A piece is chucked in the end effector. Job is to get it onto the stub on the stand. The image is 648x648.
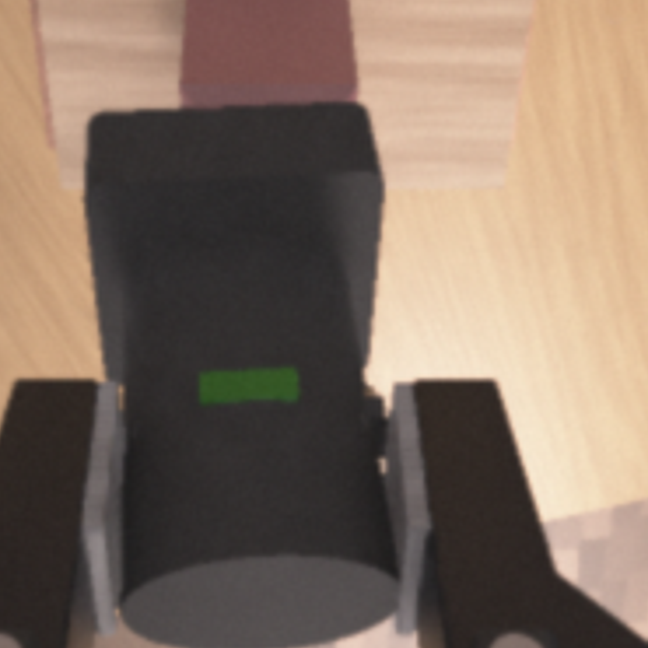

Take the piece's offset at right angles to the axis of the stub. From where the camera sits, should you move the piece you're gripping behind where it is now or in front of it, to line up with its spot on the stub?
Behind

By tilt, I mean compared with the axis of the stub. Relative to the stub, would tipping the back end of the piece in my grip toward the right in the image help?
No

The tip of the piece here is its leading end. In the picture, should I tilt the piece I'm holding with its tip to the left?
No

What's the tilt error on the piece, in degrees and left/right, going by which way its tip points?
4° left

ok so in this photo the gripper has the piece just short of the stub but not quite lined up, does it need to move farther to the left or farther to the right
farther to the right

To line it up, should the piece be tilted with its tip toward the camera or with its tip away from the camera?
Tilt it 2° with its tip away from the camera.

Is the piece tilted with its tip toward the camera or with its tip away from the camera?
It's tilted 2° with its tip toward the camera.
